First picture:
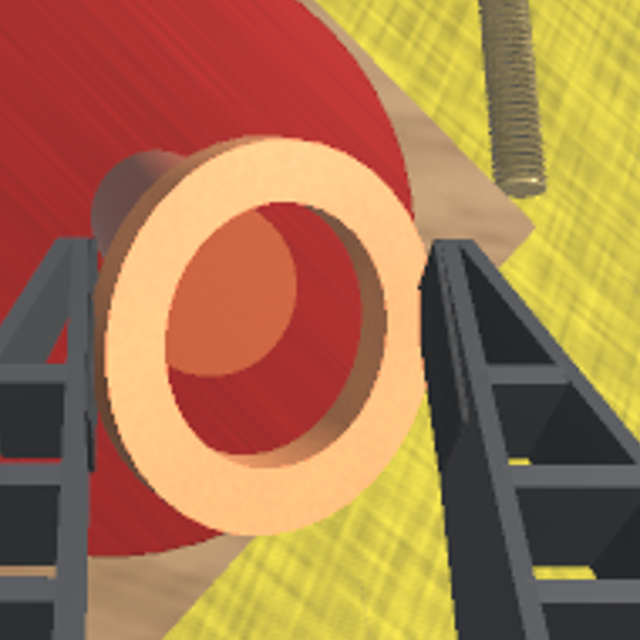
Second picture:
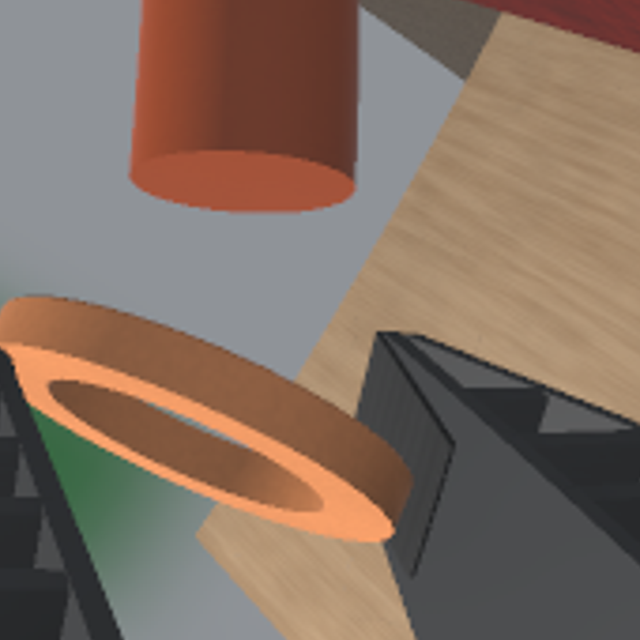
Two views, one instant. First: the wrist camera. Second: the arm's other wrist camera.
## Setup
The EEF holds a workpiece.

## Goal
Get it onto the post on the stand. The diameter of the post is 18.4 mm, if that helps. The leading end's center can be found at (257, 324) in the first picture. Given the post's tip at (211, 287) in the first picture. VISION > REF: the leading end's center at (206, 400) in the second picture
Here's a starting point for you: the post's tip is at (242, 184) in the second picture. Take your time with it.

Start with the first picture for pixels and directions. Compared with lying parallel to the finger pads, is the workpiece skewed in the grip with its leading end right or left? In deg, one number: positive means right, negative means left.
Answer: -25
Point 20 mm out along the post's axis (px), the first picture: (246, 331)
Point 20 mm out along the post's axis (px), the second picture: (221, 435)
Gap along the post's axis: 17.4 mm
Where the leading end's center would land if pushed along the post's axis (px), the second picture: (224, 181)
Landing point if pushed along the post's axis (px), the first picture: (225, 286)
